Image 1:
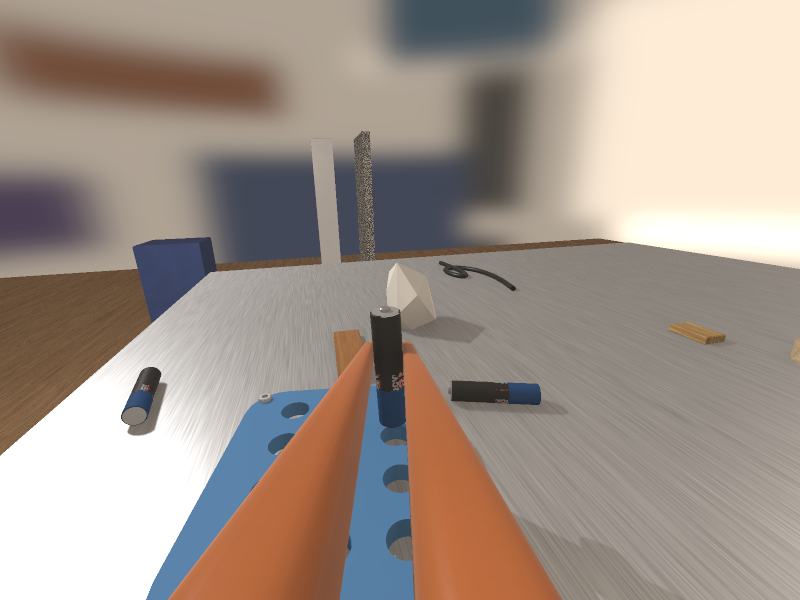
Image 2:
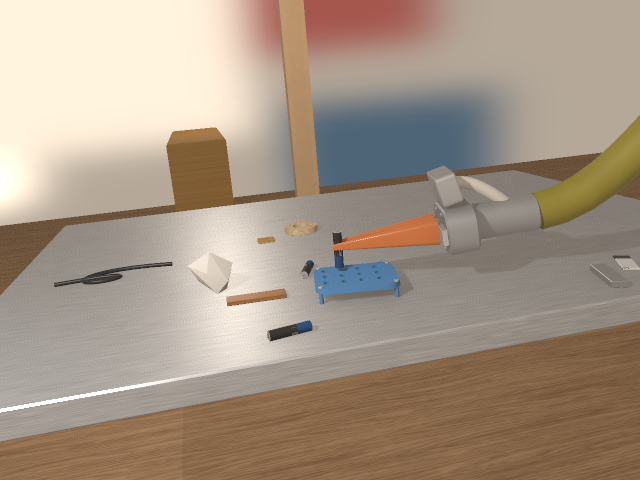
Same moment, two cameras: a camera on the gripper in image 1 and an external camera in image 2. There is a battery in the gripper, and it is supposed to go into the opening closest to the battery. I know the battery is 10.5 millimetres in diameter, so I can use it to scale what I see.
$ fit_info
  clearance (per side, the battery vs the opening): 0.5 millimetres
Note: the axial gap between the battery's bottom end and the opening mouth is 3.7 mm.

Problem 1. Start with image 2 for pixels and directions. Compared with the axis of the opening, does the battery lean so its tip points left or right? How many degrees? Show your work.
Tip at [339, 267]
30 mm back along its center line: [337, 243]
If it were straight, that would be at [337, 243]
The difference has a component of 0.1 px right
At about 0.85 px/mm, that's 0.1 / 0.85 = 0.1 mm
Its top leans asin(0.1 / 30) = 0° that way
Answer: 0°

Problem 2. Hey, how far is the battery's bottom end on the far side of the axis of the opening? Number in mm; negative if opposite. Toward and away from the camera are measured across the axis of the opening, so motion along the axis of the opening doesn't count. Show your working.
Image 2: tip at [339, 267], opening at [343, 269]
Image 1: tip at [393, 419], opening at [395, 435]
Let g be the gap along the axis, d the offset away from image 2's camera, and s the offset to the right in image 2
s ≈ -4.2 mm
In image 2 it looks 3.2 mm out along the axis: 0.95 g + 0.32 d = 3.2
In image 1 it looks -0.9 mm across the axis (right is positive): 1.0 d = -0.9
Solving: g = 3.7 mm, d = -0.9 mm
Answer: -0.9

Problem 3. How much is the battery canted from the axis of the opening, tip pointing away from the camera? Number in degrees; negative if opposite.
2
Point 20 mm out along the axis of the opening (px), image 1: [394, 388]
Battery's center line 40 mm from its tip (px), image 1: [385, 321]
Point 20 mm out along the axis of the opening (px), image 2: [342, 253]
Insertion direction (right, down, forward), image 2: [0.08, 0.96, 0.27]
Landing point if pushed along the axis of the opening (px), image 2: [339, 270]
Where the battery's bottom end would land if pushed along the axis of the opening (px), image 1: [393, 427]

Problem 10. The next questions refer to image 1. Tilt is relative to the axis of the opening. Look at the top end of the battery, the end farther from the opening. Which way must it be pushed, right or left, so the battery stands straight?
Right
